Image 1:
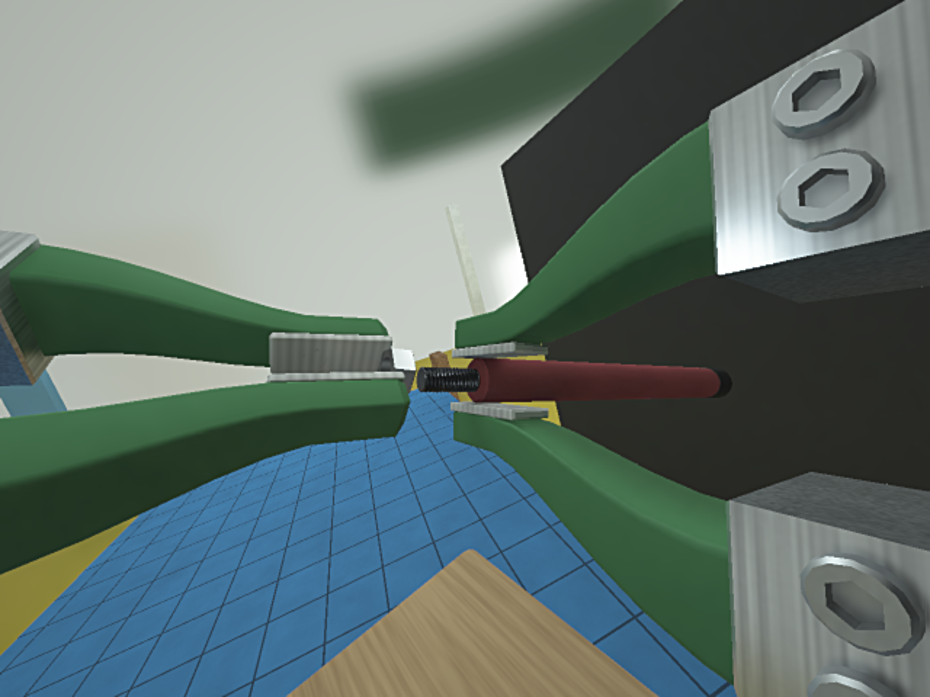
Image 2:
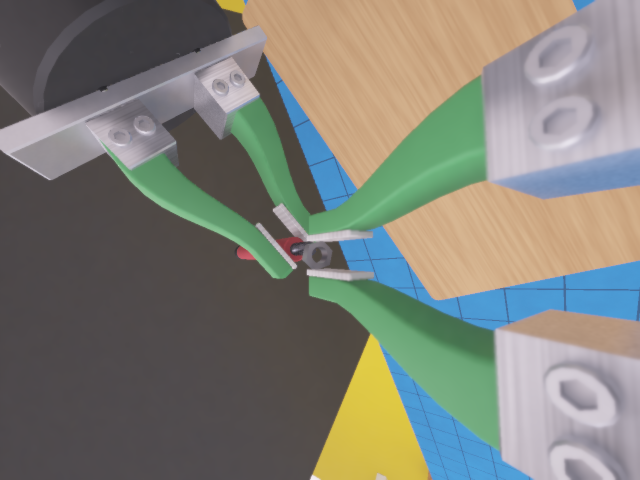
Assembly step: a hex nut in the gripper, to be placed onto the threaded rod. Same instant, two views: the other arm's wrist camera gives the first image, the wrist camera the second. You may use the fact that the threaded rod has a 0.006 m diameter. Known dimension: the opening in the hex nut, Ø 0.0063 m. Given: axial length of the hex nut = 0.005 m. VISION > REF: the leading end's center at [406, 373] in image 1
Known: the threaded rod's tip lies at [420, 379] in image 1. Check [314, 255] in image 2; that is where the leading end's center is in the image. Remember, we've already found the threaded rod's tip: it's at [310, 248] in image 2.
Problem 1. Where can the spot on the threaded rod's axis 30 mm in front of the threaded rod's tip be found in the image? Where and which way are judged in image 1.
[270, 377]

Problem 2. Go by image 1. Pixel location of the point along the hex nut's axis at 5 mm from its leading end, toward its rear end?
[385, 370]

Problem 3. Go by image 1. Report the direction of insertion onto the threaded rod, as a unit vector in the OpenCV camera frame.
[0.88, 0.05, 0.48]

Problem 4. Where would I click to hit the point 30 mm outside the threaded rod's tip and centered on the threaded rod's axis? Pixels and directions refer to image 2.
[357, 245]

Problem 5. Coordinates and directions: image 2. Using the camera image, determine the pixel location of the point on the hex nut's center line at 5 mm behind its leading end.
[319, 255]

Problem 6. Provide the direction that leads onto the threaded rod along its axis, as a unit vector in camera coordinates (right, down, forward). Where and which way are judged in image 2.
[-0.50, 0.06, 0.87]

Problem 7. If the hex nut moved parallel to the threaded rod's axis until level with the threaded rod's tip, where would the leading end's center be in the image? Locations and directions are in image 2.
[311, 255]

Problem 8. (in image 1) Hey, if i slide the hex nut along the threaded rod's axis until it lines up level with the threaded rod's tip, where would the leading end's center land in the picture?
[417, 373]

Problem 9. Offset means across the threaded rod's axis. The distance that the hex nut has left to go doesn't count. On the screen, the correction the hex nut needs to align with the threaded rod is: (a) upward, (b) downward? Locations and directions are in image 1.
(b) downward

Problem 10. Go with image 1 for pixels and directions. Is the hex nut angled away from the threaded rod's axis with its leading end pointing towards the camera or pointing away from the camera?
Away

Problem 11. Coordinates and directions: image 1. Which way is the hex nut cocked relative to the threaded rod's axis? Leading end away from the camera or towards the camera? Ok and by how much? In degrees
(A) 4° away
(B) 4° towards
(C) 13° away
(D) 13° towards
A

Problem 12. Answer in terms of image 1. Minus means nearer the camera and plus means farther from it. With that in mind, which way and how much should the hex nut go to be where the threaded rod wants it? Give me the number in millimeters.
-2.3 mm

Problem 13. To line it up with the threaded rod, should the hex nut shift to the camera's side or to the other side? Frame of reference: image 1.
the camera's side

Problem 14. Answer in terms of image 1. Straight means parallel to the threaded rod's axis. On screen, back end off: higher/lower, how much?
Higher, 5°

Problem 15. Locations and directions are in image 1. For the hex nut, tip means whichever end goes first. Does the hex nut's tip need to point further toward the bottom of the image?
No
